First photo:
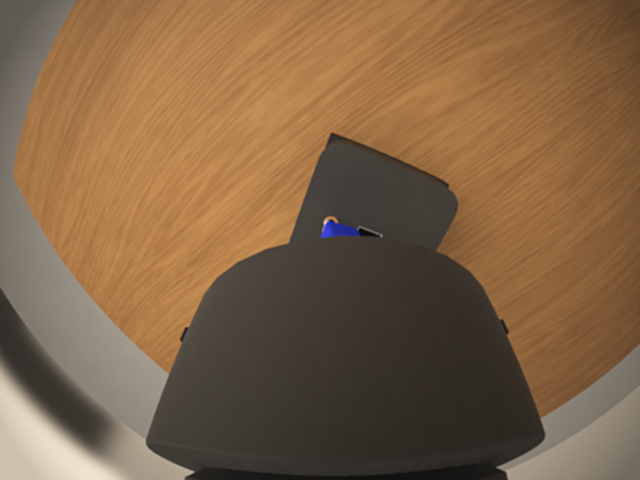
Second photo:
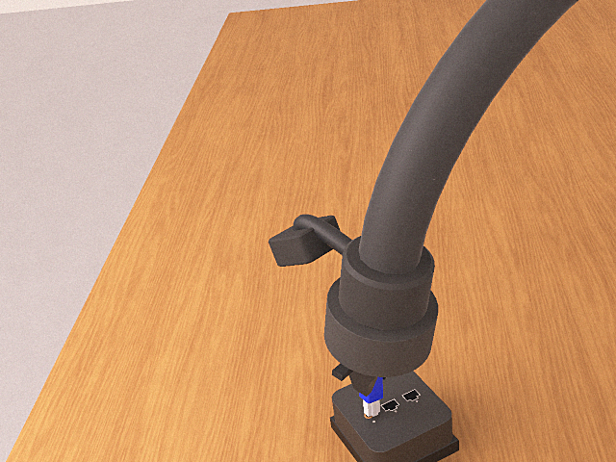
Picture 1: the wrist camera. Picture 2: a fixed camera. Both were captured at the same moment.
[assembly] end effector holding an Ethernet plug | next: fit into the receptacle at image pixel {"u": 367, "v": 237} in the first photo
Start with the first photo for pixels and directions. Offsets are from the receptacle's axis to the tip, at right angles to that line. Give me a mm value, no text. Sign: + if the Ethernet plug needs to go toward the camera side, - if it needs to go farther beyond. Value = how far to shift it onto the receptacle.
-5
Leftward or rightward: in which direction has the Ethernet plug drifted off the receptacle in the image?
Leftward
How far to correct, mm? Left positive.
-17 mm
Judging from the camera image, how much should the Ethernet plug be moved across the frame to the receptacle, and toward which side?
17 mm toward the right
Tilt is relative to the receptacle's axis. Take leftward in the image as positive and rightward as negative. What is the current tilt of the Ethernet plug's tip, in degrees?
9°
